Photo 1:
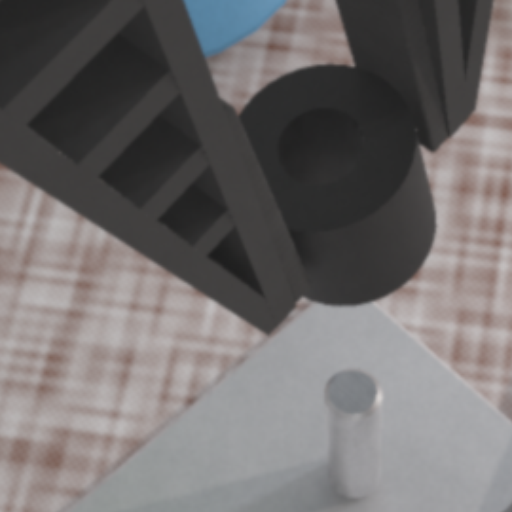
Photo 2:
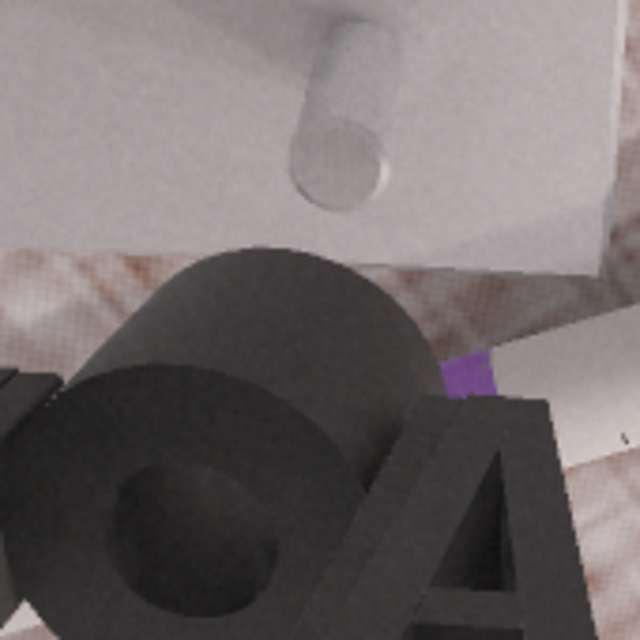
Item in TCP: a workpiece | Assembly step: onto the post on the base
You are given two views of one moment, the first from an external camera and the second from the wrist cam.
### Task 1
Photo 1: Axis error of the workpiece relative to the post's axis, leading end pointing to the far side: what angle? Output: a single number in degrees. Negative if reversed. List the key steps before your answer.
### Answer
Leading end at (349, 227)
10 mm back along its center line: (332, 180)
If it were straight, that would be at (348, 172)
The difference has a component of 7.1 px to the near side
At about 8.67 px/mm, that's 7.1 / 8.67 = 0.8 mm
Its tail end leans asin(0.8 / 10) = 5° that way, so its leading end points to the far side
Final answer: 5
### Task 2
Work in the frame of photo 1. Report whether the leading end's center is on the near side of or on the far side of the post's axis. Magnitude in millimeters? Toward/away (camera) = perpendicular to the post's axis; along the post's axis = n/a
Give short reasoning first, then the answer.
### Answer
Photo 1: leading end at (349, 227), post at (352, 392)
Photo 2: leading end at (286, 402), post at (338, 168)
Let g be the gap along the axis, d the offset away from photo 1's camera, and s the offset to the right in photo 1
s ≈ 0.0 mm
In photo 1 it looks 16.6 mm out along the axis: 0.45 g + 0.9 d = 16.6
In photo 2 it looks 12.9 mm out along the axis: 0.35 g - 0.79 d + 0.5 s = 12.9
Solving: g = 36.9 mm, d = 0.0 mm
Final answer: 0.0 mm
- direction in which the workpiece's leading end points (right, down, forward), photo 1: [0.18, 0.41, 0.90]
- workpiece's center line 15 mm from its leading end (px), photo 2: (201, 525)
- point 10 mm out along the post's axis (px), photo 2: (326, 220)
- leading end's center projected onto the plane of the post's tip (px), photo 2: (338, 167)
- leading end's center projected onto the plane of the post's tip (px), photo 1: (352, 392)
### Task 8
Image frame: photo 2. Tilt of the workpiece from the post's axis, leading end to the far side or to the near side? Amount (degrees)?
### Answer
far side, 1°
